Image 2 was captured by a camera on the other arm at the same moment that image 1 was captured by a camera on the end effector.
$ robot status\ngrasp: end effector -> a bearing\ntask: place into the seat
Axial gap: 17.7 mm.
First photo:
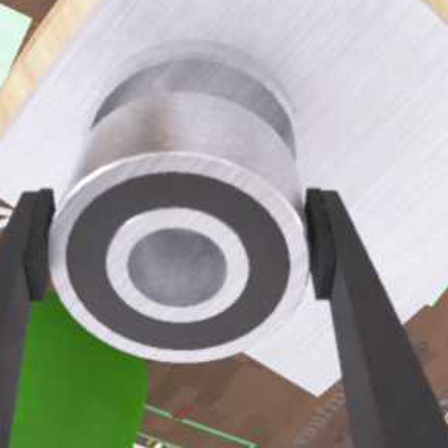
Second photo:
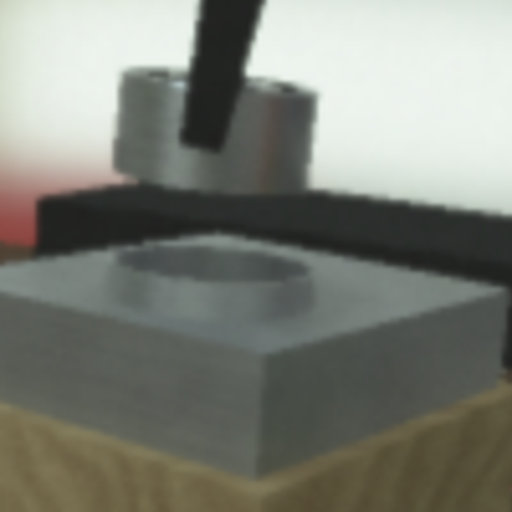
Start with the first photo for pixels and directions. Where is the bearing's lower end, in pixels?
[184, 198]
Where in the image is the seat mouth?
[191, 158]
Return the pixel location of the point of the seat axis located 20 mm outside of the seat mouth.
[190, 212]
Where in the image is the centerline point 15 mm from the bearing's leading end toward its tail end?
[178, 251]
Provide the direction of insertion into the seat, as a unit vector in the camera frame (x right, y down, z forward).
[0.02, -0.47, 0.88]
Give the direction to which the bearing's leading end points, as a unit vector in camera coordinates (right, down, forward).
[0.05, -0.51, 0.86]
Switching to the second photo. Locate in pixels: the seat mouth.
[212, 263]
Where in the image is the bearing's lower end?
[209, 176]
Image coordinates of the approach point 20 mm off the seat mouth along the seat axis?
[218, 164]
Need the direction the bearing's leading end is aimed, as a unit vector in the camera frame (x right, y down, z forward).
[-0.09, 0.94, 0.32]
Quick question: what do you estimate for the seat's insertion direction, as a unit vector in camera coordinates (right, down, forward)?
[-0.05, 0.96, 0.28]
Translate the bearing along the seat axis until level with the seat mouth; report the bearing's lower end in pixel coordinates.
[204, 263]
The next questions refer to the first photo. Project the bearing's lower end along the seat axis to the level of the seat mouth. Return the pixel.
[185, 151]
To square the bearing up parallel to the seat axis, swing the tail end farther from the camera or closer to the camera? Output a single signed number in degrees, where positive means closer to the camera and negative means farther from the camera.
2.7
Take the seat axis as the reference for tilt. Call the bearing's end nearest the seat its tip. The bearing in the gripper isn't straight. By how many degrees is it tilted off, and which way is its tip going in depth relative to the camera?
2.7°, tip toward the camera
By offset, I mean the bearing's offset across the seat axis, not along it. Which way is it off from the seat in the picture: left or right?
Left
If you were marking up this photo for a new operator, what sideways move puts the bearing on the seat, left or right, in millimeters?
Right, 1.1 mm
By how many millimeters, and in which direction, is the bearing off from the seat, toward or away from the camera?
1.5 mm toward the camera
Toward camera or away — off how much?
1.5 mm toward the camera.
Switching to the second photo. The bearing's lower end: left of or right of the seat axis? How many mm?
Left, 1.5 mm
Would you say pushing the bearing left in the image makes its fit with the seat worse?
Yes
